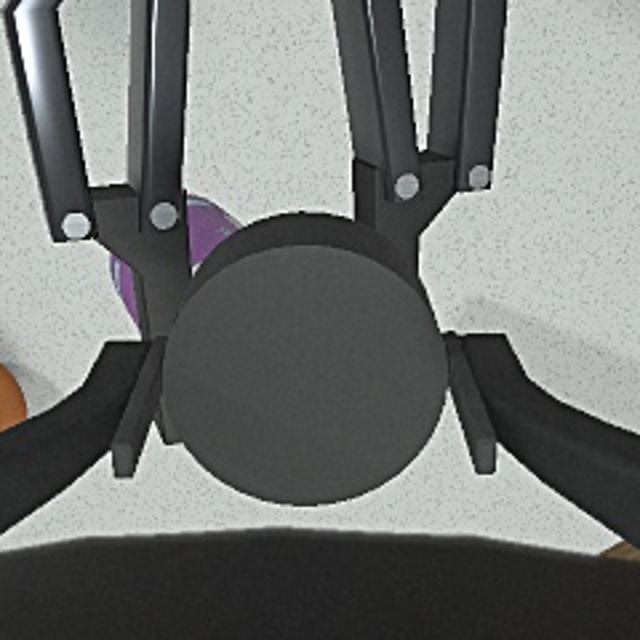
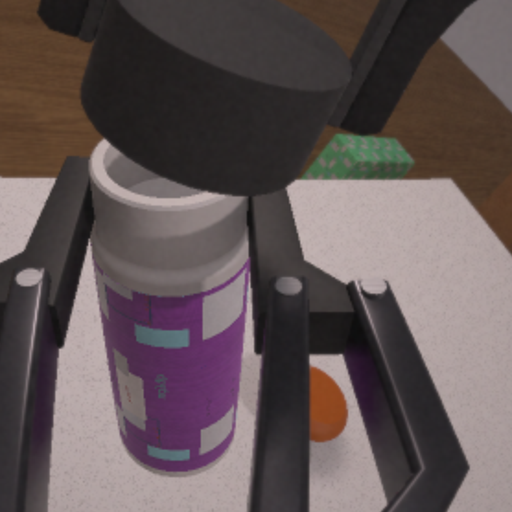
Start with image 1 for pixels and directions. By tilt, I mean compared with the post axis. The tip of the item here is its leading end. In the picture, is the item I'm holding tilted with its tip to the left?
No

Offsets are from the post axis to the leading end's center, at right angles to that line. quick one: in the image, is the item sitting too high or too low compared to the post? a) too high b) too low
a

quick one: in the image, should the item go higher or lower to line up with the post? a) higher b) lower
b

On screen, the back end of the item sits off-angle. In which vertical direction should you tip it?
Up

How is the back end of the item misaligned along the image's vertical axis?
Tilted down

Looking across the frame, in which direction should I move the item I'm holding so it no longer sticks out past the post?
To the right.
